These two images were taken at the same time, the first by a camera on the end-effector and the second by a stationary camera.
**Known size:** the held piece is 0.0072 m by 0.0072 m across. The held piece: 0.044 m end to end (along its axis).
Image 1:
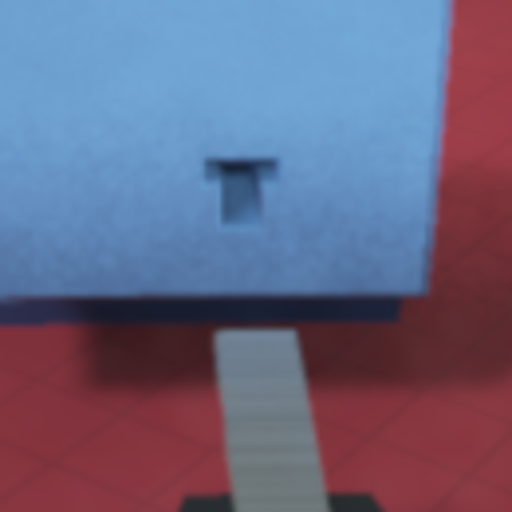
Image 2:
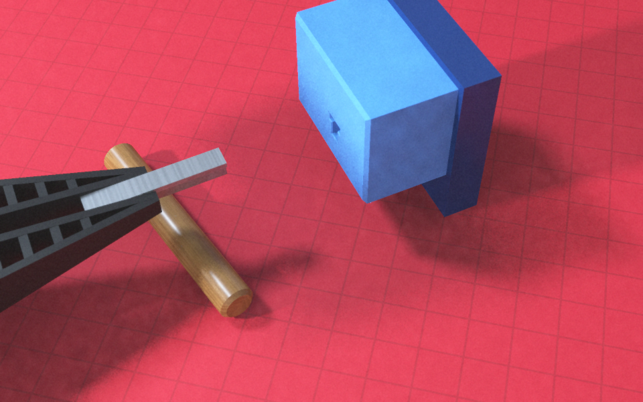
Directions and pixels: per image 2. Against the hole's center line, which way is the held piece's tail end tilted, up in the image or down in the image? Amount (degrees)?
Down, 1°
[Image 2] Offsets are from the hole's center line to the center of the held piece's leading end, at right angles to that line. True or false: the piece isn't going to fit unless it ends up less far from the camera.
True
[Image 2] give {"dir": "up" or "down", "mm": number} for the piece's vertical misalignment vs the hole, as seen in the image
{"dir": "up", "mm": 1.2}
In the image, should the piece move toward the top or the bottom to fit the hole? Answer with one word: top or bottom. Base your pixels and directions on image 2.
bottom
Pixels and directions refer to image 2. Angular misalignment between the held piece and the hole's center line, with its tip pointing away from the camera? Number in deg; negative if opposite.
-1
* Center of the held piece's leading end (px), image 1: [253, 365]
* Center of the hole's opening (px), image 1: [240, 194]
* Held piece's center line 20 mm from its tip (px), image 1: [272, 496]
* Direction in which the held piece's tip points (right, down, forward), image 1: [0.01, -0.59, 0.81]
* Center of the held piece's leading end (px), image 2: [224, 162]
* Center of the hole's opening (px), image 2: [334, 129]
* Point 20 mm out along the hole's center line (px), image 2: [276, 148]
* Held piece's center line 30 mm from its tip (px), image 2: [132, 196]
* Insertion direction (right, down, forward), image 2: [0.91, -0.33, 0.25]
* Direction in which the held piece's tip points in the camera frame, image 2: [0.91, -0.35, 0.23]
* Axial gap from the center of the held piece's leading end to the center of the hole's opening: 3.73 cm
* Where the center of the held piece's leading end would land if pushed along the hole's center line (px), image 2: [332, 126]
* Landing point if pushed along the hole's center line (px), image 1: [226, 193]
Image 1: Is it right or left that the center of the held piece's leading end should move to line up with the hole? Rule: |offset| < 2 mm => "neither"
neither
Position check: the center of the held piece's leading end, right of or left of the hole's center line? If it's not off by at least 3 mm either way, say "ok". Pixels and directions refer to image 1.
ok
